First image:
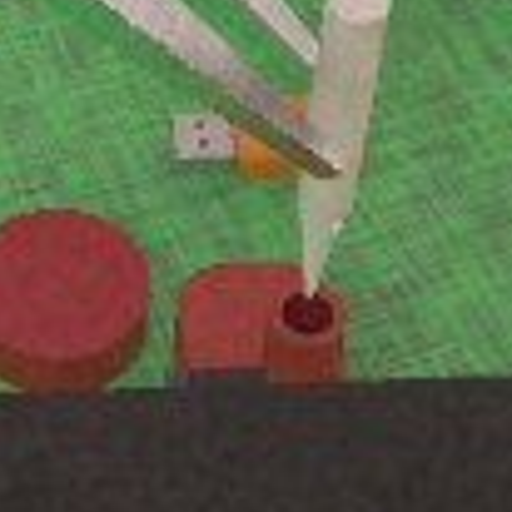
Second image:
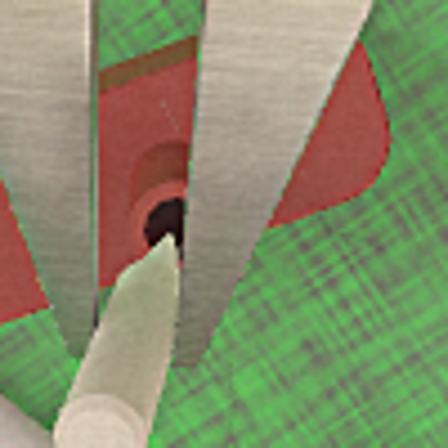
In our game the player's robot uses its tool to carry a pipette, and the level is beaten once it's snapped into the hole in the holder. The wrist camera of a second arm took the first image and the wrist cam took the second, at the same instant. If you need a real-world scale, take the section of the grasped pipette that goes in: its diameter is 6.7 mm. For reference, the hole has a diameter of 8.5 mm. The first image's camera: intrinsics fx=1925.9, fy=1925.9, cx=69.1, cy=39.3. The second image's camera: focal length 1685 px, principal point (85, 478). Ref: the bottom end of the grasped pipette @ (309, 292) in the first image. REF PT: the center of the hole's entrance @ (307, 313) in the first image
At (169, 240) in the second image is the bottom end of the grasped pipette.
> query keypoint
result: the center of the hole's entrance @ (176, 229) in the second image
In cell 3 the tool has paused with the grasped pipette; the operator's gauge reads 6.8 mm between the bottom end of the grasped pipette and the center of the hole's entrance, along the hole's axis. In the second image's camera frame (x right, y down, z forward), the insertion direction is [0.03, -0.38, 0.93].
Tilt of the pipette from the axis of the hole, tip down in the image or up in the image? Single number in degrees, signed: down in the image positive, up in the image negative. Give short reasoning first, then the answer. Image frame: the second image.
Tip at (169, 240)
50 mm back along its center line: (128, 358)
If it were straight, that would be at (176, 361)
The difference has a component of 1.7 px up in the image
At about 9.48 px/mm, that's 1.7 / 9.48 = 0.2 mm
Its rear end leans asin(0.2 / 50) = 0° that way
=> 0
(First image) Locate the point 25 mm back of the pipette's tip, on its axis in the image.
(323, 204)
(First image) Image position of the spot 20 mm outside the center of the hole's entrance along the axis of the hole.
(321, 236)
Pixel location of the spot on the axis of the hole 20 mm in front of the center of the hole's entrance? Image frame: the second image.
(179, 269)
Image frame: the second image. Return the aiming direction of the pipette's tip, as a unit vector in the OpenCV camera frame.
[0.13, -0.37, 0.92]
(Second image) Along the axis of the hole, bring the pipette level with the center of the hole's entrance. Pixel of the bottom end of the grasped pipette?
(169, 227)
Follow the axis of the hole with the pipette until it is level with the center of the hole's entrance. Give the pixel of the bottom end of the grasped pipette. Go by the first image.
(304, 317)
